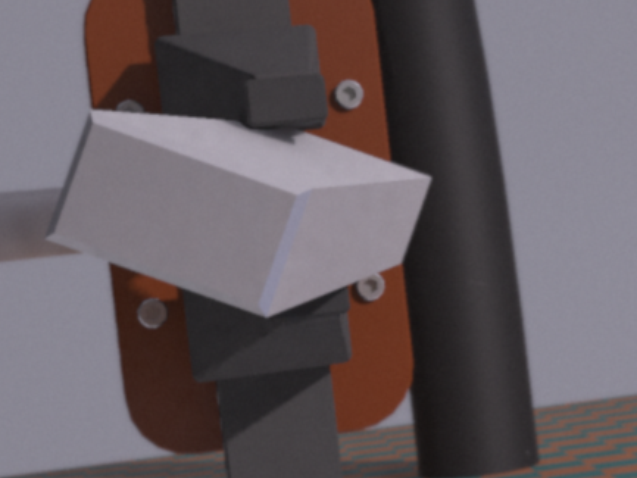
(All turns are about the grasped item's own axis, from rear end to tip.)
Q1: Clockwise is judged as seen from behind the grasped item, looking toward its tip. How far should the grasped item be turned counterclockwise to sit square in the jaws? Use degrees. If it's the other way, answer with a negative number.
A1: -26
